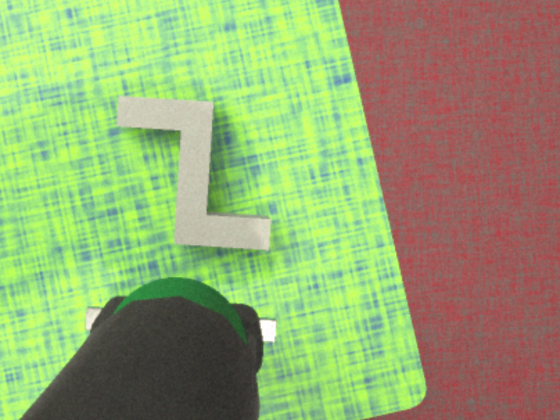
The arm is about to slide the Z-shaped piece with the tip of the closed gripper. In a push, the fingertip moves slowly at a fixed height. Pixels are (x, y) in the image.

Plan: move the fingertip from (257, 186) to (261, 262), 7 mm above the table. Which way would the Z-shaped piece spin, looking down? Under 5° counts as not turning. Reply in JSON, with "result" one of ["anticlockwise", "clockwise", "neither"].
{"result": "clockwise"}
